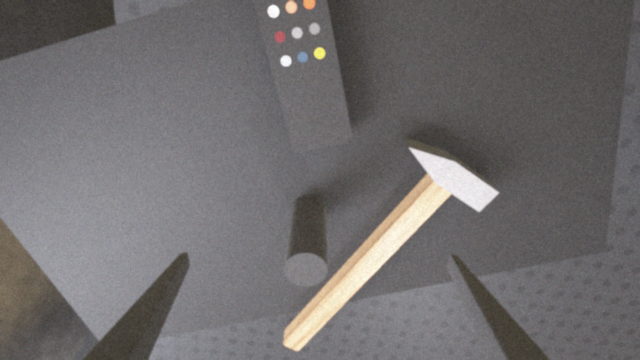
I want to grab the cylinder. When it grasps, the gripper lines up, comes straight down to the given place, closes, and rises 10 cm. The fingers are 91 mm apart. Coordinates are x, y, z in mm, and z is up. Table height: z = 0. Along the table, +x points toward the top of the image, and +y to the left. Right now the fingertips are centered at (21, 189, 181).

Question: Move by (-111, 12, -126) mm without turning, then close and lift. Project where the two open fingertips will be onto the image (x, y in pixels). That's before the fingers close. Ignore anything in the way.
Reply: (247, 265) and (361, 266)

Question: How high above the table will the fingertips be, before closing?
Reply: 56 mm

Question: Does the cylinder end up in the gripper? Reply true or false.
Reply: false
